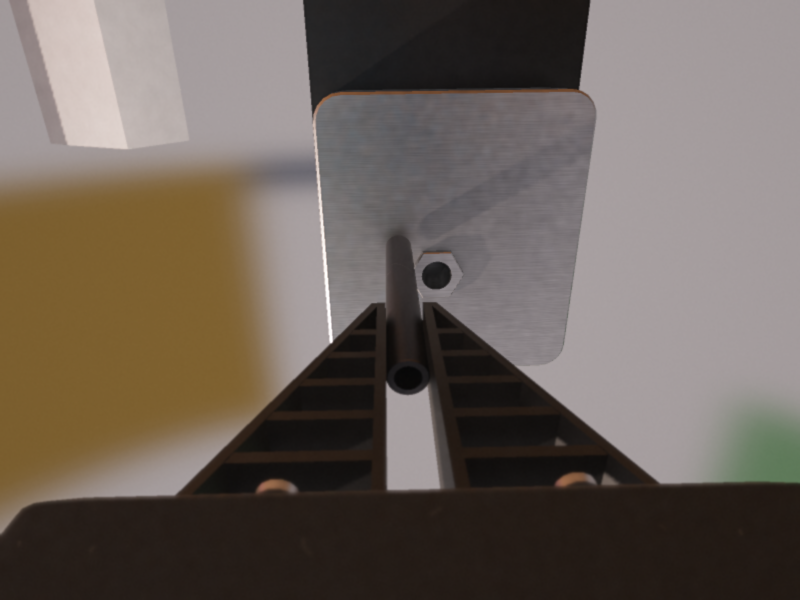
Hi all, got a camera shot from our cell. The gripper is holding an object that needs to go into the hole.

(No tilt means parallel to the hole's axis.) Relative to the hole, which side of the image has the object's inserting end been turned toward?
Right
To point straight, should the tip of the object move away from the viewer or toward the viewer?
away
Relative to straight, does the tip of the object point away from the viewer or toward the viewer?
toward
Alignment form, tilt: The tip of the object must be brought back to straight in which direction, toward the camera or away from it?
The tip must be brought back 1.6° away from the camera.
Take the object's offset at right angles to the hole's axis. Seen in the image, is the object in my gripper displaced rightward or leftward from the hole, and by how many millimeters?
Leftward, 11.1 mm
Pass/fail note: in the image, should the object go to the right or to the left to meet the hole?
To the right
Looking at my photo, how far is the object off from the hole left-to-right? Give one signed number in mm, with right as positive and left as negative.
-11.1 mm
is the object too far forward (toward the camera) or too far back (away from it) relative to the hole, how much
too far forward, 14.6 mm
